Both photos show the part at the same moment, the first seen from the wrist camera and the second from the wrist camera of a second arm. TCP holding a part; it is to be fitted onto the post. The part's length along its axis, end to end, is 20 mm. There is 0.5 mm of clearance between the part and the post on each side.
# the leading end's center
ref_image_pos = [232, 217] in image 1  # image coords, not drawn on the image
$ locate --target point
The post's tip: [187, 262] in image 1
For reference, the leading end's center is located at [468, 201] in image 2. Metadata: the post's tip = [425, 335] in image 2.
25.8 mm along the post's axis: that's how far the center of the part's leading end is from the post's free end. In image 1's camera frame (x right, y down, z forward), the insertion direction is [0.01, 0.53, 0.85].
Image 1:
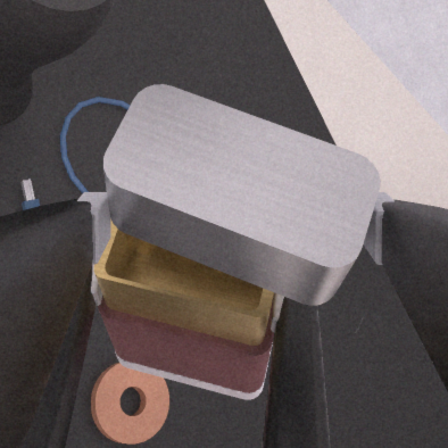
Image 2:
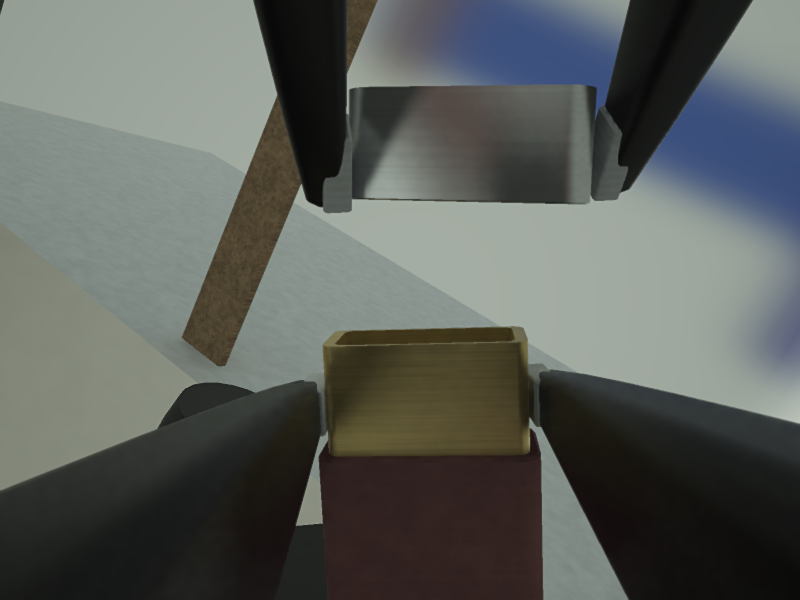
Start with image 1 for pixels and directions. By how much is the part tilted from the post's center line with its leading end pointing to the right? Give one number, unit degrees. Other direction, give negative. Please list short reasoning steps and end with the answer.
Leading end at [232, 217]
10 mm back along its center line: [237, 195]
If it were straight, that would be at [233, 194]
The difference has a component of 3.5 px to the right
At about 5.64 px/mm, that's 3.5 / 5.64 = 0.6 mm
Its back end leans asin(0.6 / 10) = 3° that way, so its leading end points to the left
=> -3
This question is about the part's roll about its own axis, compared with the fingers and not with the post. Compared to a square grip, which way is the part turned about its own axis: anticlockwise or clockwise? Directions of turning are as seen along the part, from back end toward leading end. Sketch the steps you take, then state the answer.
Across its leading end, its midline runs from [124, 176] to [345, 261]
Square in the fingers, that would run from [113, 214] to [349, 220]
So it's rolled about 21° clockwise
=> clockwise
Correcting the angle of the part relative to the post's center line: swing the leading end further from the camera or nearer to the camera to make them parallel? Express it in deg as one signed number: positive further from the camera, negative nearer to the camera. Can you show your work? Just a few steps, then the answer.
Leading end at [232, 217]
10 mm back along its center line: [237, 195]
If it were straight, that would be at [233, 194]
The difference has a component of 0.9 px nearer to the camera
At about 5.11 px/mm, that's 0.9 / 5.11 = 0.2 mm
Its back end leans asin(0.2 / 10) = 1° that way, so its leading end points further from the camera
=> -1
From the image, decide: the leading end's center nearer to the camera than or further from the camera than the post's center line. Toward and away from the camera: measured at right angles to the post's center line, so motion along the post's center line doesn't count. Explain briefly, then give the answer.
Image 1: leading end at [232, 217], post at [187, 262]
Image 2: leading end at [468, 201], post at [425, 335]
Let g be the gap along the axis, d the offset away from image 1's camera, and s the offset to the right in image 1
s ≈ 9.3 mm
In image 1 it looks 7.5 mm out along the axis: 0.36 g + 0.93 d - 0.07 s = 7.5
In image 2 it looks 25.4 mm out along the axis: 0.98 g + 0.19 d + 0.04 s = 25.4
Solving: g = 25.8 mm, d = -1.2 mm
=> nearer
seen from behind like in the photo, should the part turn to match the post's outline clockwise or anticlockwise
anticlockwise
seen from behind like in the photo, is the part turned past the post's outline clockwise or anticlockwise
clockwise
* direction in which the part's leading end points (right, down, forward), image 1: [-0.05, 0.52, 0.85]
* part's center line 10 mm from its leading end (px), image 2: [470, 148]
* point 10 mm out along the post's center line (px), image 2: [423, 285]
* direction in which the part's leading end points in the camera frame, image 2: [-0.02, 0.99, 0.15]
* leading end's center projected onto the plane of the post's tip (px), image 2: [472, 333]
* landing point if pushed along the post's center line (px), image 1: [230, 267]
